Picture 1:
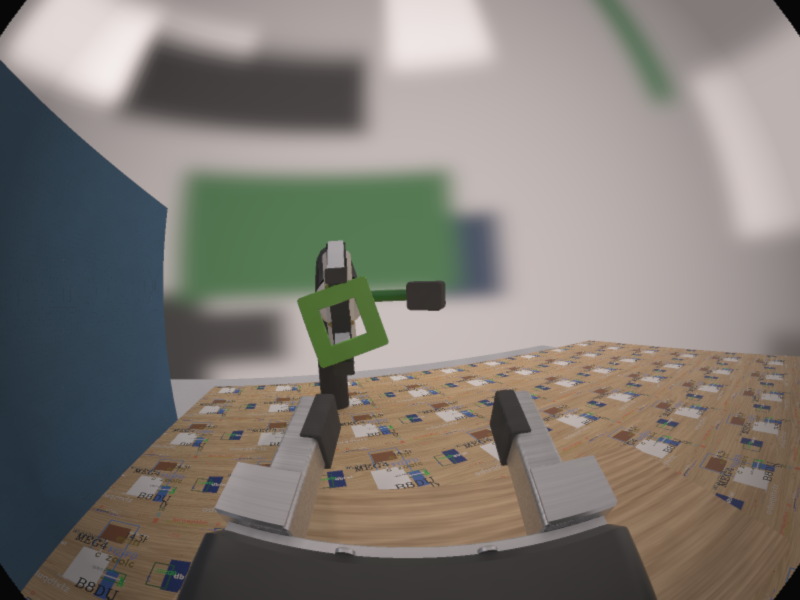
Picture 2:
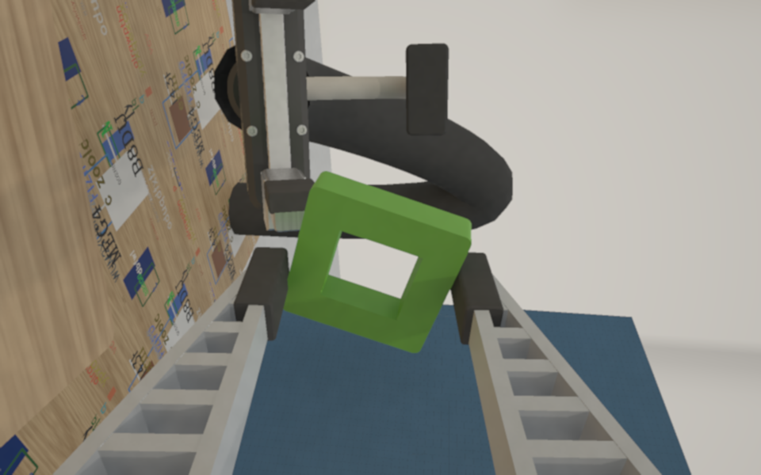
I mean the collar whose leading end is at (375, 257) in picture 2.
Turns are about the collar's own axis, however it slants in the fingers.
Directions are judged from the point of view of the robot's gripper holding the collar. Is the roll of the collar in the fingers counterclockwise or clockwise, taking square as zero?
clockwise
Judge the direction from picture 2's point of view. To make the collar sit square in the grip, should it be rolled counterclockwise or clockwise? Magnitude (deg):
counterclockwise, 15°
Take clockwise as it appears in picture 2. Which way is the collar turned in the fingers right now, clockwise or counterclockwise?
clockwise
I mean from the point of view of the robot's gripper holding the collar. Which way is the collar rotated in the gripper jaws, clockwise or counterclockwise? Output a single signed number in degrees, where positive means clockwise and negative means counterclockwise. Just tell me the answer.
15
